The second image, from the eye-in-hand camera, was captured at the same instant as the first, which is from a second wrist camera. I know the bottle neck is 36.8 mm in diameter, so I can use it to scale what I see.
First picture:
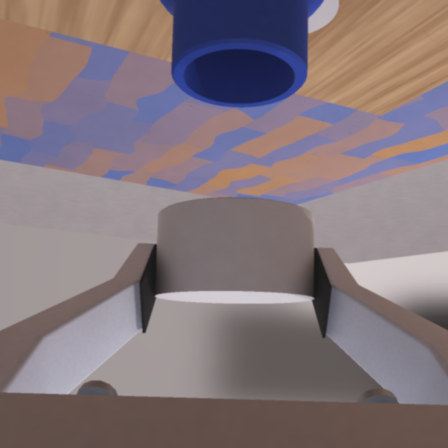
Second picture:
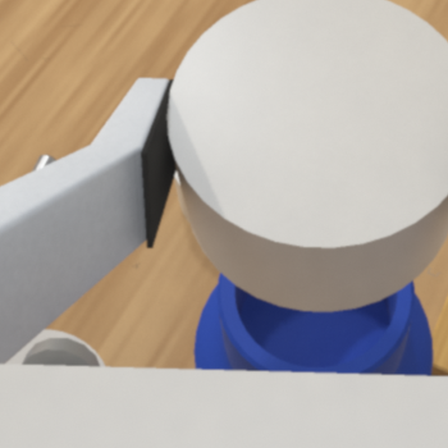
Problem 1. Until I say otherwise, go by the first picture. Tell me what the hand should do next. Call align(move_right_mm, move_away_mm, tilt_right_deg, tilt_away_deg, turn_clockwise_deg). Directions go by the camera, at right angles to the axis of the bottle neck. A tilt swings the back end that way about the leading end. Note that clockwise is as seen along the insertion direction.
align(0.0, 0.2, -1, 1, 0)
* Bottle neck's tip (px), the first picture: x=239, y=79
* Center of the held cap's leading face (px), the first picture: x=235, y=218
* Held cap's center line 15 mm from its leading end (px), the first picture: x=234, y=274
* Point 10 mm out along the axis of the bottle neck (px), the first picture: x=238, y=114
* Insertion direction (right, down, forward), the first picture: [0.03, -1.00, 0.09]
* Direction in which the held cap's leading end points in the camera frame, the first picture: [0.02, -0.99, 0.12]
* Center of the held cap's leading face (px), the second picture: x=320, y=184
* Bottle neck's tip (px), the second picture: x=316, y=288
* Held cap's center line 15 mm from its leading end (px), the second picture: x=321, y=131
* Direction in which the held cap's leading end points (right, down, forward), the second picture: [0.01, 0.52, 0.85]
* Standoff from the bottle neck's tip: 38.3 mm
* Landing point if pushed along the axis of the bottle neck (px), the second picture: x=316, y=289
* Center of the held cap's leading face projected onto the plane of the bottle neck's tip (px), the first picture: x=238, y=79
